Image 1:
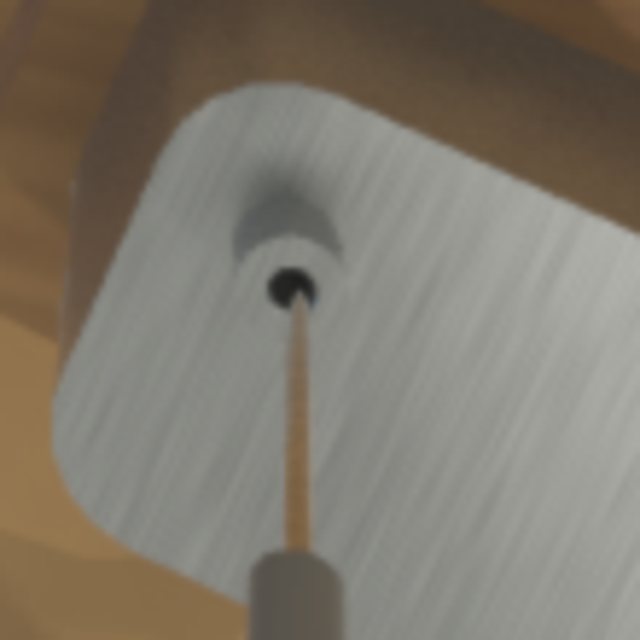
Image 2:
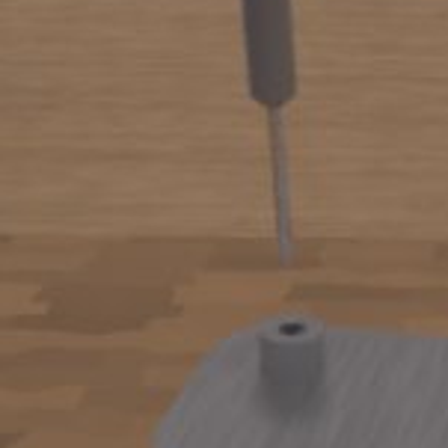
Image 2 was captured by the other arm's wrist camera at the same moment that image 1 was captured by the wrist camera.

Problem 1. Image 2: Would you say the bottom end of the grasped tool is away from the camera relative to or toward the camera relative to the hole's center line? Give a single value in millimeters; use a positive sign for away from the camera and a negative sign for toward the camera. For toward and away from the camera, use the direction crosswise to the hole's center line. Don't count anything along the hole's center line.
5
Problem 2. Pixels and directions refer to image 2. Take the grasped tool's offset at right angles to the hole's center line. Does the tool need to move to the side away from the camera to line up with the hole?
No
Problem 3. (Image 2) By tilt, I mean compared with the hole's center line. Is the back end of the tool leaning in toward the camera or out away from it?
toward
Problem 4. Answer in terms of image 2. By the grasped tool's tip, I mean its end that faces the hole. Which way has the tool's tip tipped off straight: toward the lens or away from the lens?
Away from the lens, by 10°.
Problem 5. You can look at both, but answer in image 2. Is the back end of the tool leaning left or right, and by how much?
Left, 3°
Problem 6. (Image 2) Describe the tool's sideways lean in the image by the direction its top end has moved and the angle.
Left, 3°
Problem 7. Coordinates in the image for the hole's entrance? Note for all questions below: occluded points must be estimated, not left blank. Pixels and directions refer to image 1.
[292, 291]
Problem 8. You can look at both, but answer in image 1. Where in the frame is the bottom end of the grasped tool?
[299, 291]
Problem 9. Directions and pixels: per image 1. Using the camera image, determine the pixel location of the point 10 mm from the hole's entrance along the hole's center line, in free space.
[300, 357]
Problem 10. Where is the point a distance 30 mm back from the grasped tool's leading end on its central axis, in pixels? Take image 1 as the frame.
[297, 593]
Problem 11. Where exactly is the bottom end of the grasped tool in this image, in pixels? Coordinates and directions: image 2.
[287, 268]
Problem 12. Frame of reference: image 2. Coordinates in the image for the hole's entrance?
[291, 328]
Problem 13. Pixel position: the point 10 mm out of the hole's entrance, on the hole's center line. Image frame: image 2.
[290, 267]
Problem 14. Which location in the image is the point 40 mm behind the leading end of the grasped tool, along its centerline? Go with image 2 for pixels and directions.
[268, 25]
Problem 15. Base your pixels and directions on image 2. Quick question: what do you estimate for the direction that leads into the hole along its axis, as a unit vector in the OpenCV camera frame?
[-0.01, 0.94, 0.34]
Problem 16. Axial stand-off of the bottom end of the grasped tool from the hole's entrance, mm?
8 mm
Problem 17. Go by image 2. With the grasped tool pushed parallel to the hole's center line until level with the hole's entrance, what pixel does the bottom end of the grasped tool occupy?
[287, 315]
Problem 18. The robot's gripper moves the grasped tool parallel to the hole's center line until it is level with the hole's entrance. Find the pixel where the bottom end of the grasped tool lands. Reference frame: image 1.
[293, 241]
